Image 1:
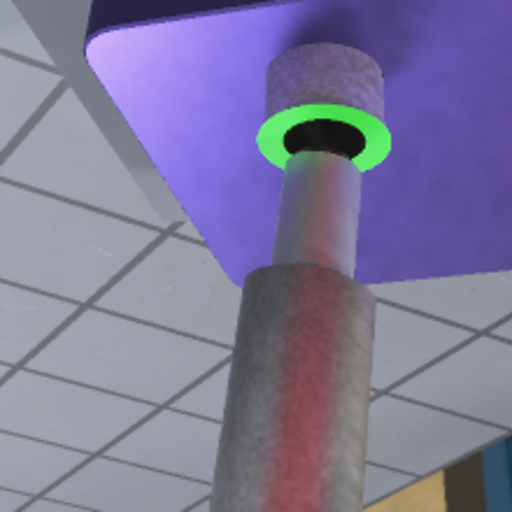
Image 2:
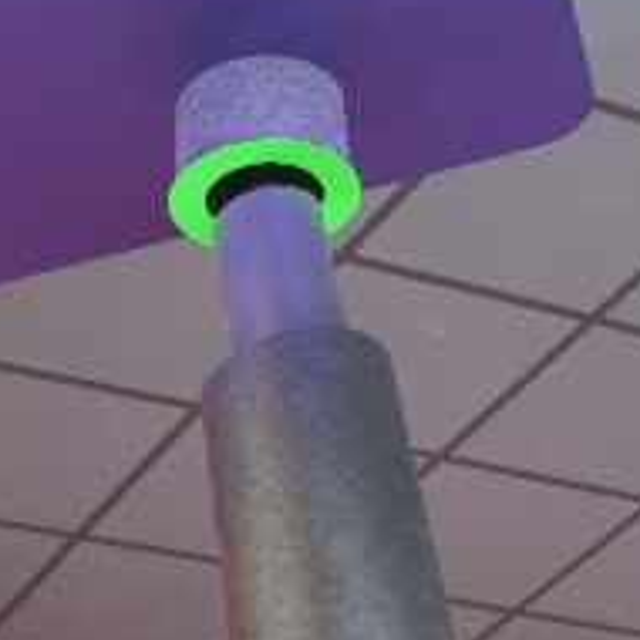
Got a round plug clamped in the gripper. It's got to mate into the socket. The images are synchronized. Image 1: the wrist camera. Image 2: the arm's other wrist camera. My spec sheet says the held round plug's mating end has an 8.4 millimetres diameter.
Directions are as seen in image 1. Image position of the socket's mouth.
[324, 141]

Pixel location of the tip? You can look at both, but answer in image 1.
[324, 159]

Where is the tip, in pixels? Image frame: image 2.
[264, 208]

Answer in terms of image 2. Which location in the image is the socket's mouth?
[265, 197]

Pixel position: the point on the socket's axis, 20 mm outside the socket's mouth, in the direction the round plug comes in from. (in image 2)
[279, 471]

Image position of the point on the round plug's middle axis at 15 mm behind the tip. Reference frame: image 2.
[299, 401]

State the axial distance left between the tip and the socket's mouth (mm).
1.5 mm

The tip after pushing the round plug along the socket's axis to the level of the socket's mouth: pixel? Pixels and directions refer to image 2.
[263, 190]

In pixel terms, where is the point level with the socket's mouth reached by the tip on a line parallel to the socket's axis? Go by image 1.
[324, 146]

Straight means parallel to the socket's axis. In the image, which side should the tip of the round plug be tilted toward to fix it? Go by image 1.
Left

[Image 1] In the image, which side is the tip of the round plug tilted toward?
Right

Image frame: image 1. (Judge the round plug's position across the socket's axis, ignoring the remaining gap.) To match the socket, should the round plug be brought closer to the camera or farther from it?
Closer

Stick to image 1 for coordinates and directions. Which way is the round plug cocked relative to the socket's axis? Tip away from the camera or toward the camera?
Toward

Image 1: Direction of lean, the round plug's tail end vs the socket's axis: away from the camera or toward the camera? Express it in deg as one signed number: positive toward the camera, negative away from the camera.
-3
